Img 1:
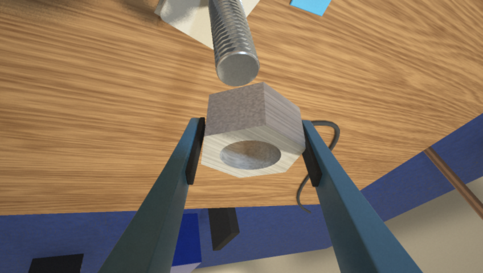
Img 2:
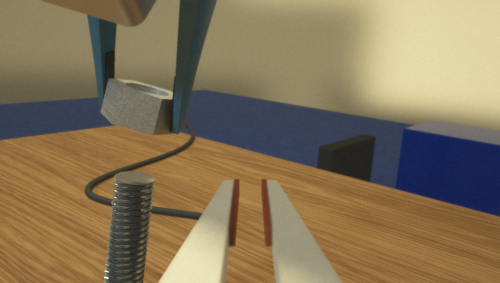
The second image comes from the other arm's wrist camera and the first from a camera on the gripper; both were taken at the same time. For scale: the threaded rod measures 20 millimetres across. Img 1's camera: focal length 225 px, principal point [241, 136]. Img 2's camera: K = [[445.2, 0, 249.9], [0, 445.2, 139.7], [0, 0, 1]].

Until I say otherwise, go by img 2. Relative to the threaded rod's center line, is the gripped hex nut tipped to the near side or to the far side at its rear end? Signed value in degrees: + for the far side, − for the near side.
-4
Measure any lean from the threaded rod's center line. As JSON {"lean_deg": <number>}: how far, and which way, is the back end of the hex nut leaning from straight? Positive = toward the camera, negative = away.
{"lean_deg": 4}
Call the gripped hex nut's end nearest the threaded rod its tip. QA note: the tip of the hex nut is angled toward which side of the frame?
Left
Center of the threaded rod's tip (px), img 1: [238, 71]
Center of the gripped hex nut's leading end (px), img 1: [249, 117]
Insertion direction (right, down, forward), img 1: [-0.14, -0.83, 0.55]
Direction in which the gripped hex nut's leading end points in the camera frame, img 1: [0.01, -0.84, 0.55]
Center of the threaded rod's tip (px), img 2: [134, 176]
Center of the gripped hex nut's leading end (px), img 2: [139, 123]
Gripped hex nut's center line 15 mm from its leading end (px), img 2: [146, 93]
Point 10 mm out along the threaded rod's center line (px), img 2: [137, 156]
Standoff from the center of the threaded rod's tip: 26.1 mm
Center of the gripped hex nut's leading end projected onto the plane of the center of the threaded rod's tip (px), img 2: [133, 176]
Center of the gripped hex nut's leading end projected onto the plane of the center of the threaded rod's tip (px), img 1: [240, 71]
